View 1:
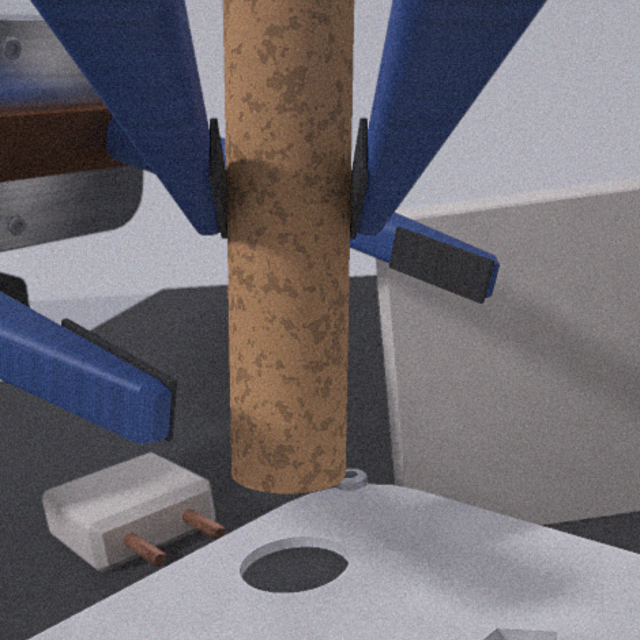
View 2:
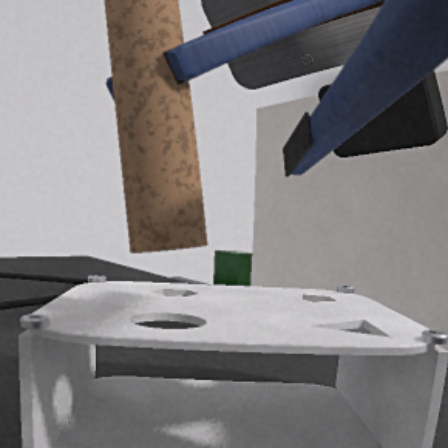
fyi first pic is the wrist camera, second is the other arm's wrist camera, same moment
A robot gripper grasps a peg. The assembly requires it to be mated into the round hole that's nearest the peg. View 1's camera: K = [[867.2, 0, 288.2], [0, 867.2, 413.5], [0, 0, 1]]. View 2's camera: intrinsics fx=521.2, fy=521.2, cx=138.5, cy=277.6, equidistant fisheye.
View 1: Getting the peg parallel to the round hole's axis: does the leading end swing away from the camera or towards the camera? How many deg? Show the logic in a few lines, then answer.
If it were straight, the peg would be seen about 66° from end-on
It's seen about 70° from end-on
Its upper end leans 70 - 66 = 4° away from the camera, so its leading end points towards the camera
So: 4° away
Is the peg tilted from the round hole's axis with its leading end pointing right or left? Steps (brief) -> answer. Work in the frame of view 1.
Leading end at [288, 473]
50 mm back along its center line: [288, 168]
If it were straight, that would be at [248, 172]
The difference has a component of 40.6 px right
At about 6.53 px/mm, that's 40.6 / 6.53 = 6.2 mm
Its upper end leans asin(6.2 / 50) = 7° that way, so its leading end points left
So: Left
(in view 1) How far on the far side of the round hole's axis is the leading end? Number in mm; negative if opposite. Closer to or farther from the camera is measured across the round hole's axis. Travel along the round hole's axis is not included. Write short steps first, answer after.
View 1: leading end at [288, 473], round hole at [294, 563]
View 2: leading end at [169, 249], round hole at [167, 320]
Let g be the gap along the axis, d the offset away from view 1's camera, and s the offset to the right in view 1
s ≈ 1.1 mm
In view 1 it looks 15.1 mm out along the axis: 0.87 g + 0.49 d = 15.1
In view 2 it looks 17.7 mm out along the axis: 0.98 g - 0.15 d + 0.14 s = 17.7
Solving: g = 17.8 mm, d = -0.8 mm
So: -0.8
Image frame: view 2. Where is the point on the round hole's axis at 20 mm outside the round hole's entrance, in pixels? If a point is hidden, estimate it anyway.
[170, 240]
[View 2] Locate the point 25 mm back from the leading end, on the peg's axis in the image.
[158, 150]
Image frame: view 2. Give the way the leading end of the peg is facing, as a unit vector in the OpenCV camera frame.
[0.10, 0.99, 0.08]
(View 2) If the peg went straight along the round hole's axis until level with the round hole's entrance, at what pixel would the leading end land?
[166, 319]
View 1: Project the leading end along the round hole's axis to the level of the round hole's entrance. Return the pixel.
[300, 564]
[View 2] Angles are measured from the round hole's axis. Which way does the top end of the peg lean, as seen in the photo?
Left
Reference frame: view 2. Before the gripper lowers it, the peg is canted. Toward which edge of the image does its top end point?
Left
